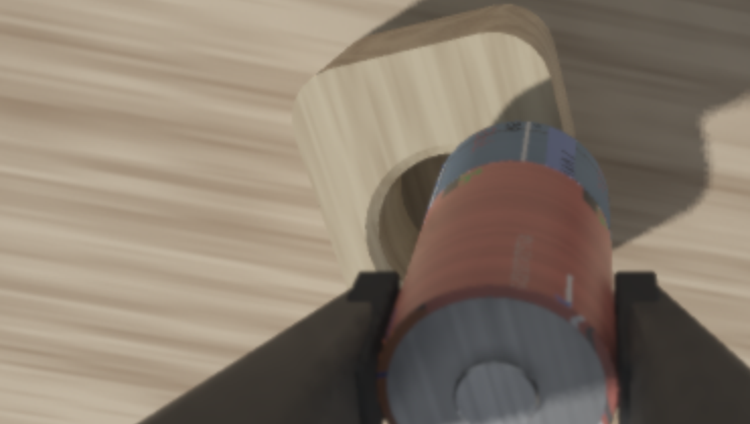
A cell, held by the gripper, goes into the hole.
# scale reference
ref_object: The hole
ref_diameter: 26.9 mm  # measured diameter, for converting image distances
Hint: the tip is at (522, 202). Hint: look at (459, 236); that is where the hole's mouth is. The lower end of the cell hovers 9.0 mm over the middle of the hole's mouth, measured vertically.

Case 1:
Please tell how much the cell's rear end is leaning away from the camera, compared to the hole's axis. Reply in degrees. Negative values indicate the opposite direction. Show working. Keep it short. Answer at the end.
Tip at (522, 202)
50 mm back along its center line: (496, 393)
If it were straight, that would be at (500, 354)
The difference has a component of 39.8 px away from the camera
At about 8.39 px/mm, that's 39.8 / 8.39 = 4.7 mm
Its rear end leans asin(4.7 / 50) = 5° that way, so its tip points towards the camera
So: 5
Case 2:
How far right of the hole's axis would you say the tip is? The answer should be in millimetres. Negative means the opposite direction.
8.4
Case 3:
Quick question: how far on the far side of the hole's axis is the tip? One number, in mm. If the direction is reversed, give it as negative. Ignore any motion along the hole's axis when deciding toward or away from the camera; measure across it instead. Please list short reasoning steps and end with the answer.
Tip at (522, 202), hole at (459, 236)
Gap along the axis ≈ 9.0 mm
Pushed straight in, it lands at (525, 184)
Its miss has a component of 65.0 px towards the camera
Scale that way ≈ 5.89 px/mm
Offset = 65.0 / 5.89 = 11.0 mm
So: -11.0
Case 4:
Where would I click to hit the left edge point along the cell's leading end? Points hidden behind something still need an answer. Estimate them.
(437, 183)
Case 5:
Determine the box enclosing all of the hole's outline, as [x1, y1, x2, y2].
[376, 156, 541, 311]
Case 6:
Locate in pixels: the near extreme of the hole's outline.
(476, 158)
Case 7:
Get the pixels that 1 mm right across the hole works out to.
6.2
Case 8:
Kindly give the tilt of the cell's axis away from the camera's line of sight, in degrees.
24 degrees
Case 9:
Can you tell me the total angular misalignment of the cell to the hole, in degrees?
5 degrees
